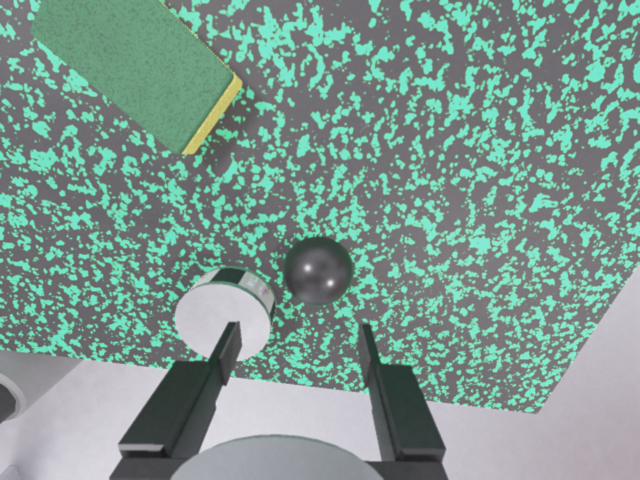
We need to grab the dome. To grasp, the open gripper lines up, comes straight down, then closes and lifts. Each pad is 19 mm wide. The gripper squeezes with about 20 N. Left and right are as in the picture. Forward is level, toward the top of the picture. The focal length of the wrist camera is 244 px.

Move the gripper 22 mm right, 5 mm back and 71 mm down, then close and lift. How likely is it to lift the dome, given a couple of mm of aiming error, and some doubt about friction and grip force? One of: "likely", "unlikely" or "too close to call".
unlikely

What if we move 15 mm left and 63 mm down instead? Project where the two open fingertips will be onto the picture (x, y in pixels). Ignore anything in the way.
(245, 282) and (329, 283)

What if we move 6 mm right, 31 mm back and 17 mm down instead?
(261, 351) and (360, 353)
